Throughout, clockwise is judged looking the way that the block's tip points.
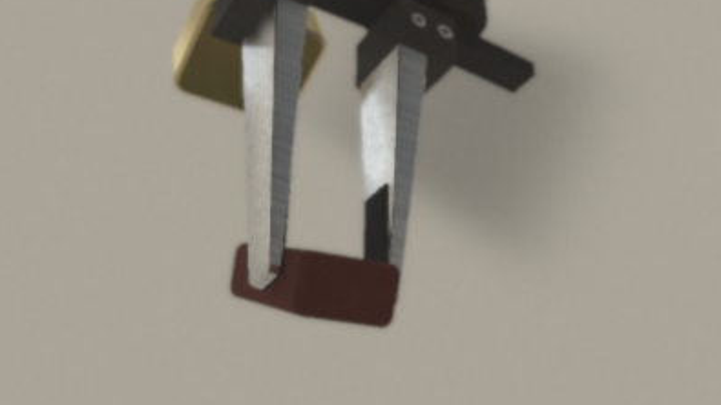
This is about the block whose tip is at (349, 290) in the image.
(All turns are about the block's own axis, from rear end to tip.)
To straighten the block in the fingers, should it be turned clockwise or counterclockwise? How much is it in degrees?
counterclockwise, 6.8 deg
